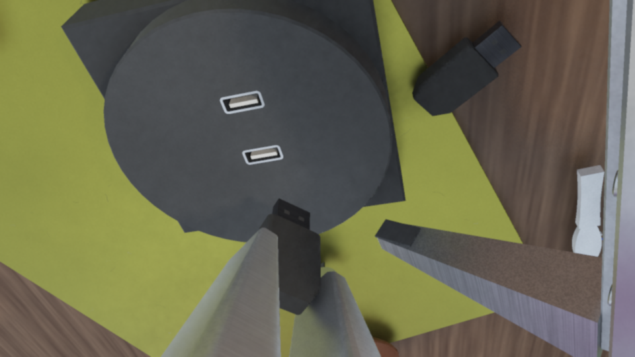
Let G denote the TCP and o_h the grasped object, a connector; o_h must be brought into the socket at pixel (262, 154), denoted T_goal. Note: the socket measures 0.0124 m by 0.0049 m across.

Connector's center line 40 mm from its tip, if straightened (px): (280, 312)
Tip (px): (291, 209)
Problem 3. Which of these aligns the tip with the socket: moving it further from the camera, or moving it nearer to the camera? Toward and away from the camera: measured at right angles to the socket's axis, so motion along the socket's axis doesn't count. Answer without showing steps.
Nearer
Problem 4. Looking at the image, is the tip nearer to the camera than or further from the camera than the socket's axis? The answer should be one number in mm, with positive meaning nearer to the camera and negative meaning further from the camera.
-5.2
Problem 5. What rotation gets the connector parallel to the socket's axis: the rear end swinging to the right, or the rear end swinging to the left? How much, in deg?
Left, 1°
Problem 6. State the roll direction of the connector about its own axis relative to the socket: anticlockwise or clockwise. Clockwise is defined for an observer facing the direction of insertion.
Clockwise
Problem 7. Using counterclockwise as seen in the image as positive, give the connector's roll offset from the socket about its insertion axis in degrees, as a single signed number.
-43
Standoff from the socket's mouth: 20.1 mm
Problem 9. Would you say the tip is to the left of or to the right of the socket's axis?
Right
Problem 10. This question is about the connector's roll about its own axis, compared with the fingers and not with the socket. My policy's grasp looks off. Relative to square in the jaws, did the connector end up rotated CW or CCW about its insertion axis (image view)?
CCW
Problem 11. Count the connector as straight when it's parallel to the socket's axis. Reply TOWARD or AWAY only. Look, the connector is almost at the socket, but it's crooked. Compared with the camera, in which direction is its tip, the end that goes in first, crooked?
AWAY
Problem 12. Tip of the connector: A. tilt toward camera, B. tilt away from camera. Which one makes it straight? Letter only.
A
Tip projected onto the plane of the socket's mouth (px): (295, 171)
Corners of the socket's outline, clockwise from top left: (244, 152), (277, 146), (281, 157), (248, 162)
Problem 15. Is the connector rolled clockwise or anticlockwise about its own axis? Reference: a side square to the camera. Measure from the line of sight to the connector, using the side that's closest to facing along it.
Clockwise
